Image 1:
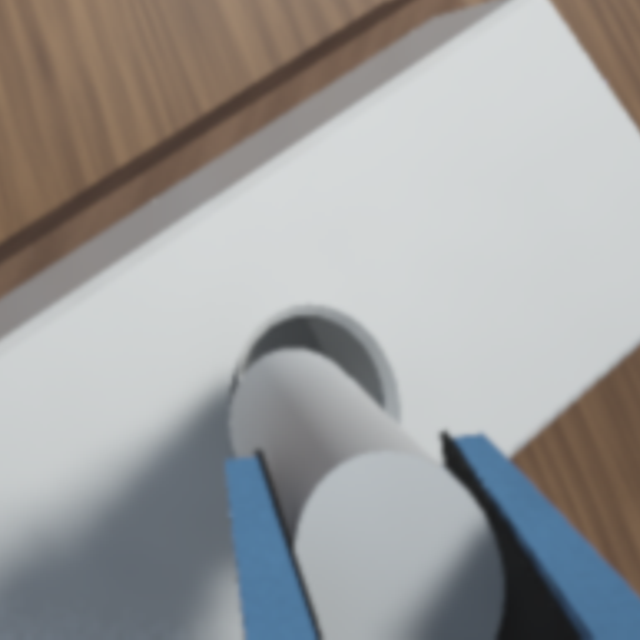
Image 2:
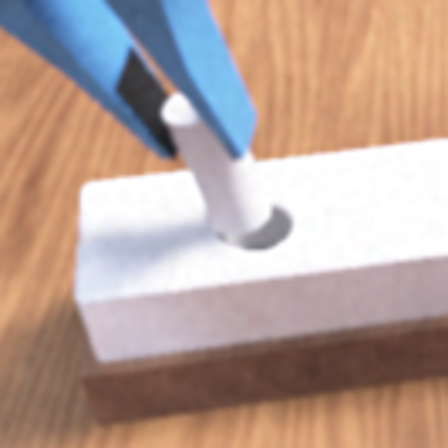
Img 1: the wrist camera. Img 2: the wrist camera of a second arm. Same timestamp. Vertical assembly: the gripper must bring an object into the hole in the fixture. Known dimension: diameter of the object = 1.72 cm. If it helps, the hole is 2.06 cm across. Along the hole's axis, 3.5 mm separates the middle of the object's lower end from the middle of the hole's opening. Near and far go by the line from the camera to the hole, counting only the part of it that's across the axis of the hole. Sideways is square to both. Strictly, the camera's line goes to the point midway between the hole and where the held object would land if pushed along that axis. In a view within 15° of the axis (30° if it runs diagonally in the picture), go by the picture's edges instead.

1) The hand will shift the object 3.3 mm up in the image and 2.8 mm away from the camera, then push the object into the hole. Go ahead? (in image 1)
Not yet. Swing the object's tail end 7 deg up in the image and 9 deg away from the camera, pivoting on its tip. Then make that move, and push it straight in.
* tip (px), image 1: (298, 426)
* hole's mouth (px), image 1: (316, 404)
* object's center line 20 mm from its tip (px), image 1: (339, 484)
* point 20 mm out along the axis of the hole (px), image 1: (393, 448)
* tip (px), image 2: (240, 215)
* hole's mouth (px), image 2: (257, 224)
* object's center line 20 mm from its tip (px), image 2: (218, 161)
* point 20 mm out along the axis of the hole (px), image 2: (250, 172)
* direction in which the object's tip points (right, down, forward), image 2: [0.22, 0.72, 0.66]
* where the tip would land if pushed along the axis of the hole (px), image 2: (242, 224)
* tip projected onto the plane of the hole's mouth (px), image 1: (287, 418)
